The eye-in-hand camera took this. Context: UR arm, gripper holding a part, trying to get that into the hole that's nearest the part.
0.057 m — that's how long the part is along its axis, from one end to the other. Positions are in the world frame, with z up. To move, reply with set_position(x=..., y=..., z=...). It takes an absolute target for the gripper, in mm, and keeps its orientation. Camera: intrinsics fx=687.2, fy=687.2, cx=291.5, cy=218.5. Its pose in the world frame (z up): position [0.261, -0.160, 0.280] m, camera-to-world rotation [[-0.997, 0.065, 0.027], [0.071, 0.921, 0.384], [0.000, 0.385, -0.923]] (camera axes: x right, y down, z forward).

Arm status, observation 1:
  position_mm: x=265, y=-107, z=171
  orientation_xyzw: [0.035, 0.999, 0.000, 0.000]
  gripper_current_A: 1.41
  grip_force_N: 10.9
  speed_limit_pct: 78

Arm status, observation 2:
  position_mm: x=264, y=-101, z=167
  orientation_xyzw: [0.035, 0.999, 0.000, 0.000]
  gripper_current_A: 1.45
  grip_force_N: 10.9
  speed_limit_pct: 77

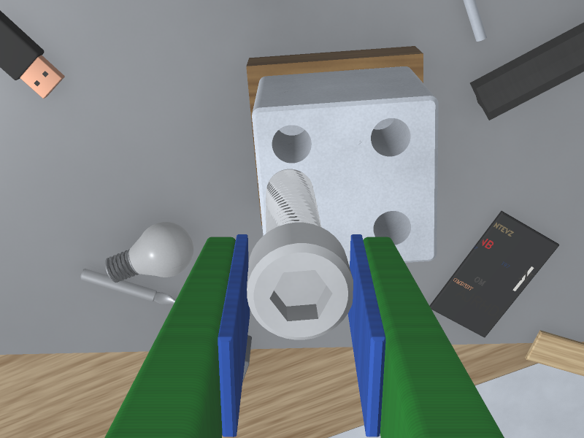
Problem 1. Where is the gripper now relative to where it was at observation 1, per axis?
x=-1, y=6, z=-4
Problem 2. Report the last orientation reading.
[0.035, 0.999, 0.000, 0.000]
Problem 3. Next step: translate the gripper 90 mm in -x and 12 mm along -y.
set_position(x=174, y=-113, z=167)
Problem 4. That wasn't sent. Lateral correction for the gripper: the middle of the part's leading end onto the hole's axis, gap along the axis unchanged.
set_position(x=264, y=-99, z=167)
